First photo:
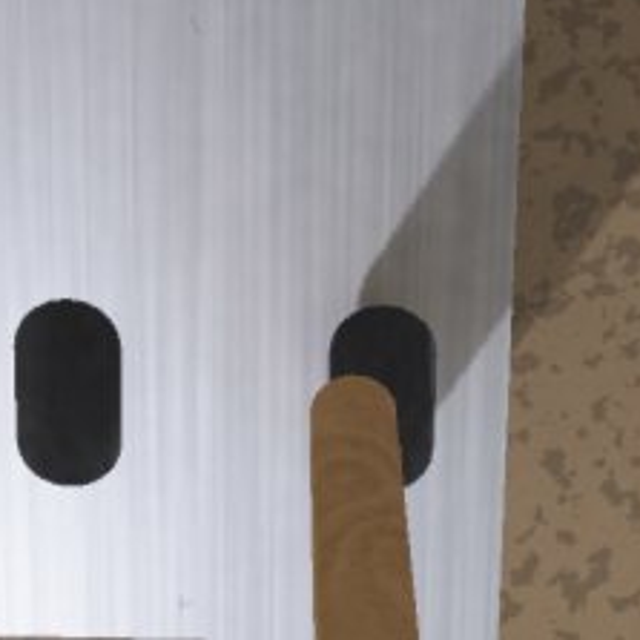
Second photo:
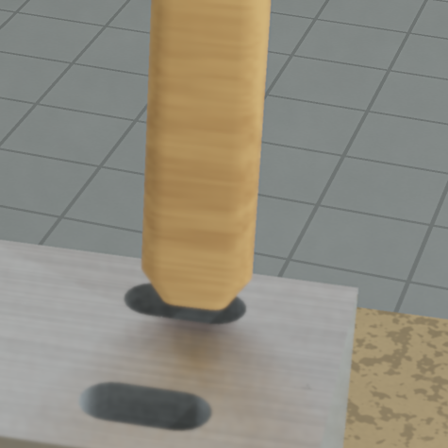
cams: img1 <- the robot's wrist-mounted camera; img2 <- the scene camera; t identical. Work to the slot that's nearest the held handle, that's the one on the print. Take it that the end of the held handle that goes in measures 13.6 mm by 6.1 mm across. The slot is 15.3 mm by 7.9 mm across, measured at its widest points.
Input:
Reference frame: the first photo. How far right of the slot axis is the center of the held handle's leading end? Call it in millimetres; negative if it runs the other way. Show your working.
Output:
Leading end at (351, 433), slot at (381, 400)
Gap along the axis ≈ 2.0 mm
Pushed straight in, it lands at (351, 419)
Its miss has a component of 30.2 px left
Scale that way ≈ 13.61 px/mm
Offset = 30.2 / 13.61 = 2.2 mm
So: -2.2

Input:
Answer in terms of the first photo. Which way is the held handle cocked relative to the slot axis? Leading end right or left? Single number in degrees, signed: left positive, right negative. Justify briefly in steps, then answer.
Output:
Leading end at (351, 433)
20 mm back along its center line: (361, 591)
If it were straight, that would be at (349, 591)
The difference has a component of 11.8 px right
At about 15.68 px/mm, that's 11.8 / 15.68 = 0.8 mm
Its rear end leans asin(0.8 / 20) = 2° that way, so its leading end points left
So: 2

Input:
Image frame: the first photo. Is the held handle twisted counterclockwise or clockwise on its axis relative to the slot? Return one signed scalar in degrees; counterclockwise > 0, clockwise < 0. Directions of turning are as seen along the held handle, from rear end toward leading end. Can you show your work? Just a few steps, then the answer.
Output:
Across its leading end, its midline runs from (326, 433) to (376, 432)
Matched to the slot, that would run from (326, 433) to (376, 433)
So it's rolled about 1° counterclockwise
So: 1
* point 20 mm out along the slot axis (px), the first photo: (383, 552)
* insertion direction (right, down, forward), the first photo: [0.01, -0.27, 0.96]
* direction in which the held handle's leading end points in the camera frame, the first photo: [-0.03, -0.27, 0.96]
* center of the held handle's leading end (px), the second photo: (194, 300)
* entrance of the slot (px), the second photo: (184, 303)
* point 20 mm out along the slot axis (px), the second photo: (191, 159)
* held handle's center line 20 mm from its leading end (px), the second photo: (202, 151)
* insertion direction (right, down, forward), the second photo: [-0.02, 0.87, 0.49]
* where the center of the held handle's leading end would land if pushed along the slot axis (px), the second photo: (194, 314)

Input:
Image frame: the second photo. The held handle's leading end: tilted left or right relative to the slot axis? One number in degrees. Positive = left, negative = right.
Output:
0
